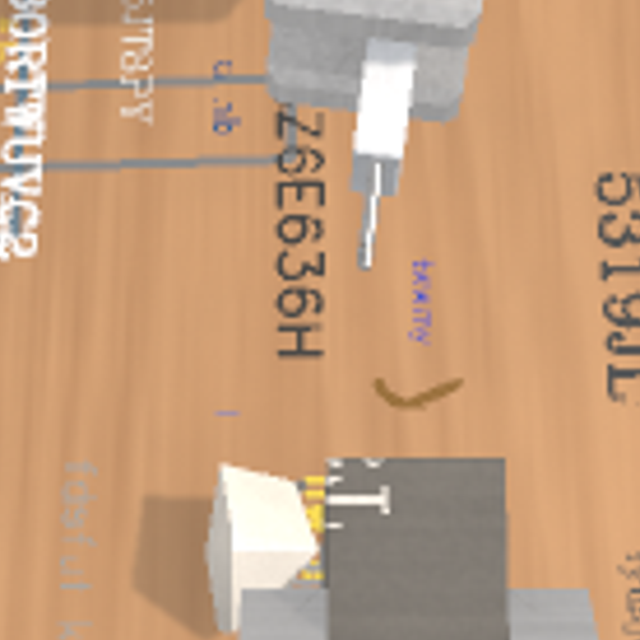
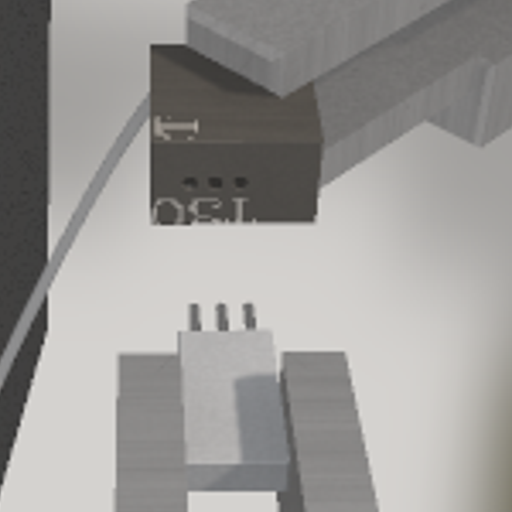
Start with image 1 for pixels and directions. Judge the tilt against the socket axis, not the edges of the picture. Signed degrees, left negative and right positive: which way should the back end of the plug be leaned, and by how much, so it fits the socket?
-8°
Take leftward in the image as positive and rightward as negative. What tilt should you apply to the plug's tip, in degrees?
-8°
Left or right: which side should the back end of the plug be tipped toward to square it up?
Left
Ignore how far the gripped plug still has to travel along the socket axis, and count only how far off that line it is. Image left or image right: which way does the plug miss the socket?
Image left
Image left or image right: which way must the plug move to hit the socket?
Image right
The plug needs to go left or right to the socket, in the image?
Right
